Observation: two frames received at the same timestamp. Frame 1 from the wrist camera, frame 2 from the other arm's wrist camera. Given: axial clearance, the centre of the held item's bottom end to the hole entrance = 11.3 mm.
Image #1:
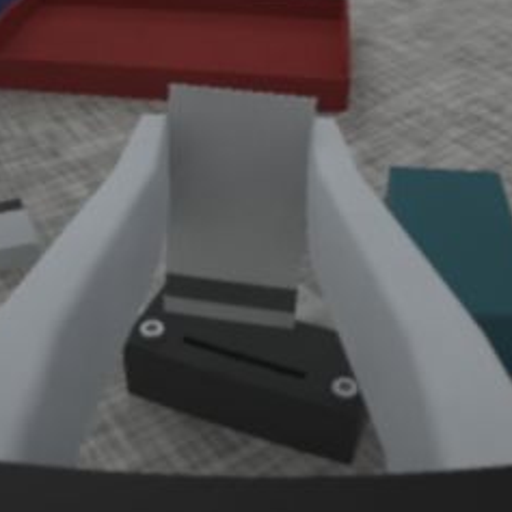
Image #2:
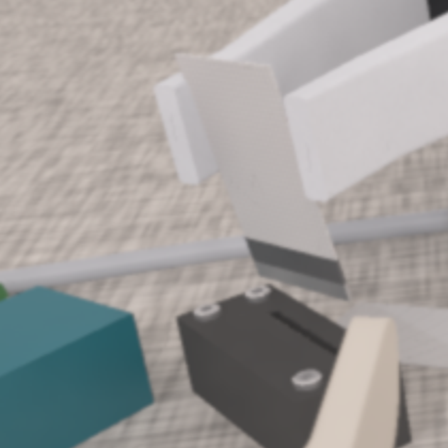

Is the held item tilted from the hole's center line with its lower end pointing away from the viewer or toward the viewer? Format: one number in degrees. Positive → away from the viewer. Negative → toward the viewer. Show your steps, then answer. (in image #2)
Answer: If it were straight, the held item would be seen about 67° from end-on
It's seen about 62° from end-on
Its back end leans 67 - 62 = 5° toward the viewer, so its lower end points away from the viewer
=> 5

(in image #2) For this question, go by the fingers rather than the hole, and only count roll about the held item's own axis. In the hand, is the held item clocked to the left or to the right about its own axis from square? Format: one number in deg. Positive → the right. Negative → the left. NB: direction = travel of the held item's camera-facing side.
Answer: -9

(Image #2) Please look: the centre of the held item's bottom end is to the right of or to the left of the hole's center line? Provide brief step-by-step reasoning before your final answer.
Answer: Lower end at (304, 287), hole at (304, 331)
Gap along the axis ≈ 11.3 mm
Pushed straight in, it lands at (313, 335)
Its miss has a component of 7.9 px to the right
Scale that way ≈ 4.77 px/mm
Offset = 7.9 / 4.77 = 1.7 mm
=> right

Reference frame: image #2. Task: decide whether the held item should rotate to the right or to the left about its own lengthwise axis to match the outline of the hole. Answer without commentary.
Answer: left

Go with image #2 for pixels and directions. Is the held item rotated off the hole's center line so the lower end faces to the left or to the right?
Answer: right

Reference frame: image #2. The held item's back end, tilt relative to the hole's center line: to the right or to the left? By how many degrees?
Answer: left, 9 degrees

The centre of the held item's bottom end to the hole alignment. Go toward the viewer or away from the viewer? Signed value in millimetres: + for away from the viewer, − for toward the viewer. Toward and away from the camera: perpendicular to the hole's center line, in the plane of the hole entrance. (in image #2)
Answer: 3.1
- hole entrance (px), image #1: (243, 357)
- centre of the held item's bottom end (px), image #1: (228, 319)
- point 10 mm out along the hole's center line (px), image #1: (243, 326)
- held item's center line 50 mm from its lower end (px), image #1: (241, 103)
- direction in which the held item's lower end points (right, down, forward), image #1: [-0.05, 0.95, 0.29]
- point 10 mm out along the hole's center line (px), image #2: (296, 289)
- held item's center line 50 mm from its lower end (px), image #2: (225, 70)
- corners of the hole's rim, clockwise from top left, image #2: (268, 312), (276, 309), (342, 351), (334, 354)
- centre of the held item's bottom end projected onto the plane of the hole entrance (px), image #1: (228, 353)
